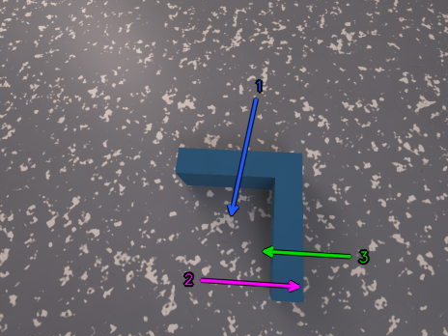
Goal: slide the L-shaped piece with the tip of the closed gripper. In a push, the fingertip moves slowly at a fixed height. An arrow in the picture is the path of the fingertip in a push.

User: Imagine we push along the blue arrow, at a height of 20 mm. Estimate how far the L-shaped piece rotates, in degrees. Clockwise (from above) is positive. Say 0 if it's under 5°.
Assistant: -23
